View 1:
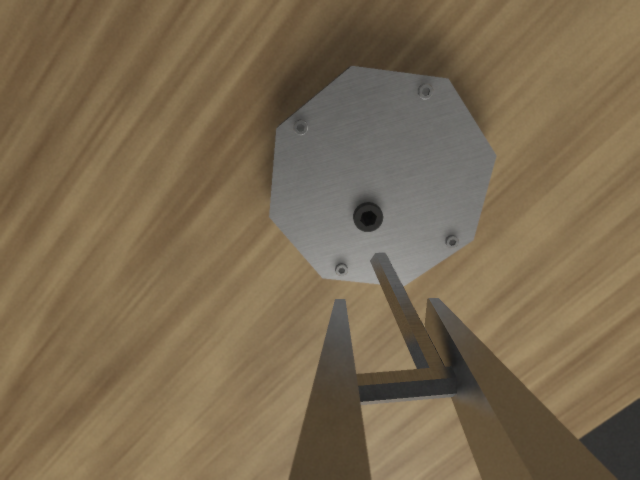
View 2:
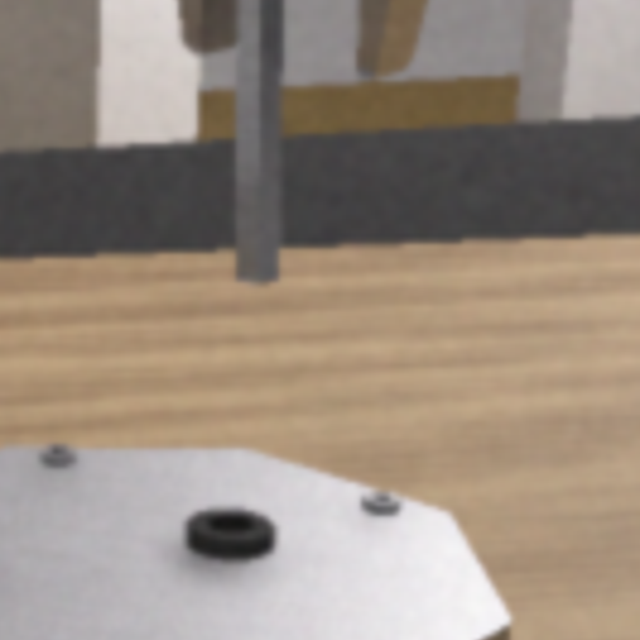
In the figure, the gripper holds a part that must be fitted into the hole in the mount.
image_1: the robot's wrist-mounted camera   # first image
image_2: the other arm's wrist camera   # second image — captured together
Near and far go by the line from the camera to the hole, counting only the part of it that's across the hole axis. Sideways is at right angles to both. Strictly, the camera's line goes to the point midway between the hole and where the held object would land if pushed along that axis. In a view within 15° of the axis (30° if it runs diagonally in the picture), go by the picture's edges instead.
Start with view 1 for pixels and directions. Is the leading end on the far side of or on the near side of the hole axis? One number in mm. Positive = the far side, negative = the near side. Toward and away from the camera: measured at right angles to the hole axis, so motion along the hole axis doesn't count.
3.1
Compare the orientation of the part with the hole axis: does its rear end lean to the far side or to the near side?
far side
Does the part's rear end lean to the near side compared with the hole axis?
no
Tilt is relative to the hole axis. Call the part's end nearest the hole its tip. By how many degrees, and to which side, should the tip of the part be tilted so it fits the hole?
4° to the right
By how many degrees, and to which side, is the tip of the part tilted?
4° to the left
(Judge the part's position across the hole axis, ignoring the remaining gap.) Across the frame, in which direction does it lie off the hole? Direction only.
left
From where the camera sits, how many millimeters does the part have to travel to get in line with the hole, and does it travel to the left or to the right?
1.2 mm, to the right
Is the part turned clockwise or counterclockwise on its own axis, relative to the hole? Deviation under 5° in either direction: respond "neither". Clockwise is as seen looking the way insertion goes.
clockwise
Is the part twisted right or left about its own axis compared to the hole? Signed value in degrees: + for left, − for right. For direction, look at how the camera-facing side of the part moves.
-15
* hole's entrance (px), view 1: (368,218)
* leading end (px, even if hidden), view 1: (379,259)
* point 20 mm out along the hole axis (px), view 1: (374,235)
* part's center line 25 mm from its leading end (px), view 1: (399,302)
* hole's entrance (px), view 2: (231,523)
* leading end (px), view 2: (257,280)
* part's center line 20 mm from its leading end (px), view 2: (258,130)
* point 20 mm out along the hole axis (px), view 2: (238,385)
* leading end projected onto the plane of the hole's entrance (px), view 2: (243,516)
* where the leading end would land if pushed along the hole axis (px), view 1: (368,226)
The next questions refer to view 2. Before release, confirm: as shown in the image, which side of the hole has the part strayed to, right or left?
Right
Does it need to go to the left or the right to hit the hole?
left
